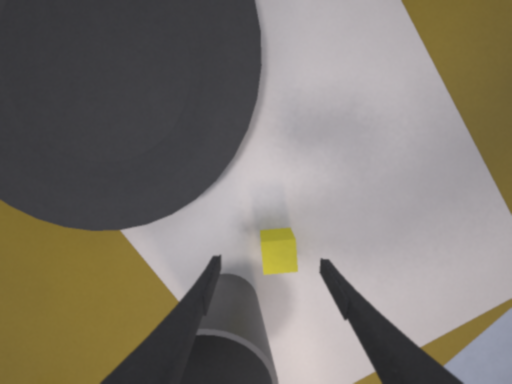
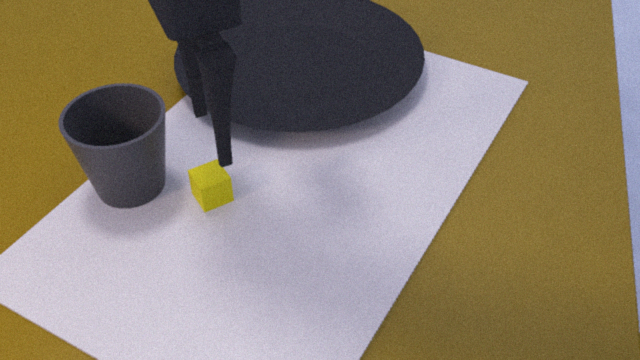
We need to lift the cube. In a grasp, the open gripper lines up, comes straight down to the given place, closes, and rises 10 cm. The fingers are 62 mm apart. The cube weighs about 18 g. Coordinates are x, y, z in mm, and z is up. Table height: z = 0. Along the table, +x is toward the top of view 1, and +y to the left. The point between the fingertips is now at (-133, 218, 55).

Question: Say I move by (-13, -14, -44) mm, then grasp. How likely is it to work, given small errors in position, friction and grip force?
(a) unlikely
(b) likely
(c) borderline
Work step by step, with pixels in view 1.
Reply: Open fingertips: (247, 250) and (320, 252)
Their height above the table: 11 mm
Way in: clear.
The fingers overlap it by 16 mm from their tips.
Width at the pads: 28 mm
Once gripped, the pads press on it about 5° from head-on.
Weight: about 18 g
Center of mass: (277, 249), 3 mm horizontally from the middle of where it's gripped
The pads can hold that.
Answer: b

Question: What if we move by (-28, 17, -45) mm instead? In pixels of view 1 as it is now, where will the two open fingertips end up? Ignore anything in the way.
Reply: (211, 266) and (282, 268)

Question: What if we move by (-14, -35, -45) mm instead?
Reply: (272, 250) and (345, 253)
